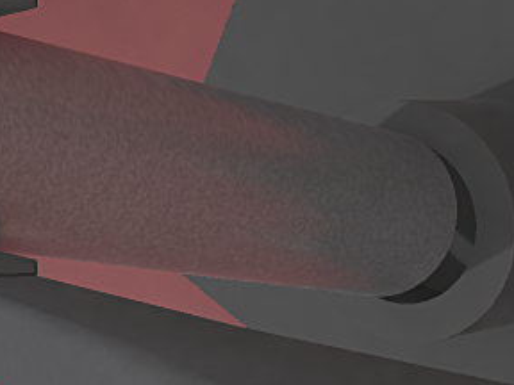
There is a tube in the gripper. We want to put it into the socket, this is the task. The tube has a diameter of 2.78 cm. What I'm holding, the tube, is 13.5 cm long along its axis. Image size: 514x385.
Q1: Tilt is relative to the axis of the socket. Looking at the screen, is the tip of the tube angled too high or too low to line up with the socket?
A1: Too low

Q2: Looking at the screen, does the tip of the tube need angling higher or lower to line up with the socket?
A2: Higher

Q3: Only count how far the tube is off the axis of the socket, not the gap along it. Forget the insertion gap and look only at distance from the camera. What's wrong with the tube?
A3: Too far from the camera.

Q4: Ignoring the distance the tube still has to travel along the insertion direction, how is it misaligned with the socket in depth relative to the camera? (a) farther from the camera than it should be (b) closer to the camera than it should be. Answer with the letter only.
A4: a

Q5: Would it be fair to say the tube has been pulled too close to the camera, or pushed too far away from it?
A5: pushed

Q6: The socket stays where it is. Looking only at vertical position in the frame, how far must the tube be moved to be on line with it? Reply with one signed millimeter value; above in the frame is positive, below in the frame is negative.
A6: -1.6 mm

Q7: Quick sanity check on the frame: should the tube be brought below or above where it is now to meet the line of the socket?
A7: Below

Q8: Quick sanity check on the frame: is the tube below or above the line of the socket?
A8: Above

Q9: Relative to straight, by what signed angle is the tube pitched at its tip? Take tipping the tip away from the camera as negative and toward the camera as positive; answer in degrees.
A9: -2°

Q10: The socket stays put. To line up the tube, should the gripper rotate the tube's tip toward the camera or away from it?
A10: Rotate the tip 2° toward the camera.
